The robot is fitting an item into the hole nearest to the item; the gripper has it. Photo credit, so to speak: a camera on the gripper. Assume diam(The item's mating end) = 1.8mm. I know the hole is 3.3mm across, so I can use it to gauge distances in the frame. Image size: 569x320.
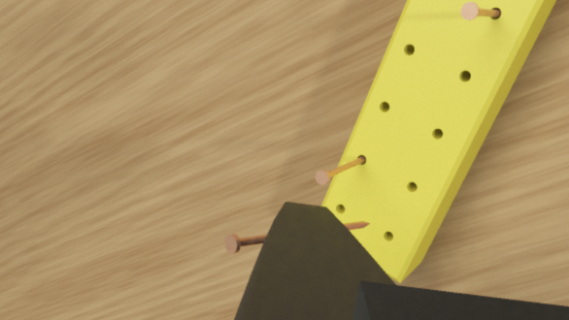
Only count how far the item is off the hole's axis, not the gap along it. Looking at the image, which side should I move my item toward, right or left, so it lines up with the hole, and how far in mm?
Left, 2.0 mm
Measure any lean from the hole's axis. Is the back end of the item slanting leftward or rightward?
It slants leftward.
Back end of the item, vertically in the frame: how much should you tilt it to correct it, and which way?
6°, down
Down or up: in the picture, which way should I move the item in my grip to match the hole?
up
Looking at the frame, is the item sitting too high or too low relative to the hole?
Too low
